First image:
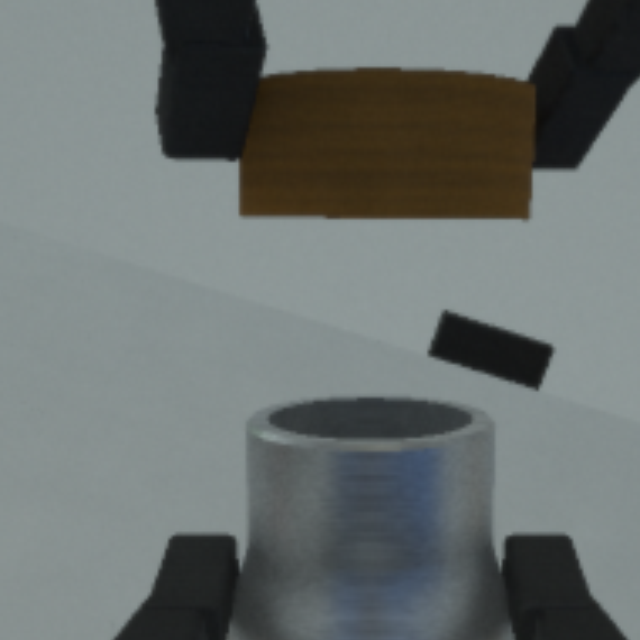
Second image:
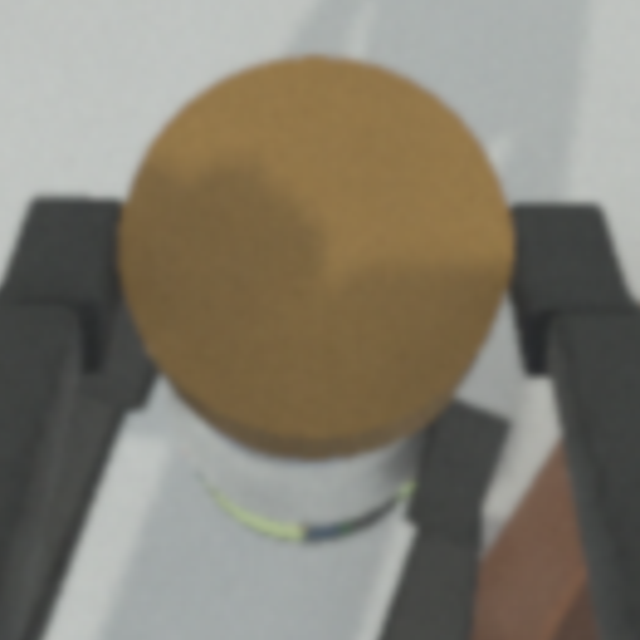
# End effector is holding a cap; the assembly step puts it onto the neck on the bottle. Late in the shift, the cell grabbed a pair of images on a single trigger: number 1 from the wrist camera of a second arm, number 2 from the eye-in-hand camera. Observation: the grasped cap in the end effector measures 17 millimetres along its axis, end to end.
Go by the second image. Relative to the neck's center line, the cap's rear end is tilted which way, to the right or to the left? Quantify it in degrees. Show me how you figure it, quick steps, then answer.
Leading end at [315, 279]
10 mm back along its center line: [315, 254]
If it were straight, that would be at [314, 254]
The difference has a component of 0.9 px to the right
At about 9.53 px/mm, that's 0.9 / 9.53 = 0.1 mm
Its rear end leans asin(0.1 / 10) = 1° that way, so its leading end points to the left
Answer: Right, 1 degree
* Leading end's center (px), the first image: [384, 218]
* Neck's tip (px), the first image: [370, 416]
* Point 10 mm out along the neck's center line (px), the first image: [370, 348]
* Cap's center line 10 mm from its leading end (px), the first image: [385, 142]
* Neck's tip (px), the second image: [305, 323]
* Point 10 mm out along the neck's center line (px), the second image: [304, 304]
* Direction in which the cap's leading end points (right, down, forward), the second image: [-0.01, 0.39, 0.92]
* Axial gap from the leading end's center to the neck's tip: 28.1 mm
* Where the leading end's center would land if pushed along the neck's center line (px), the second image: [316, 336]
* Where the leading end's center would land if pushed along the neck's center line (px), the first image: [384, 418]
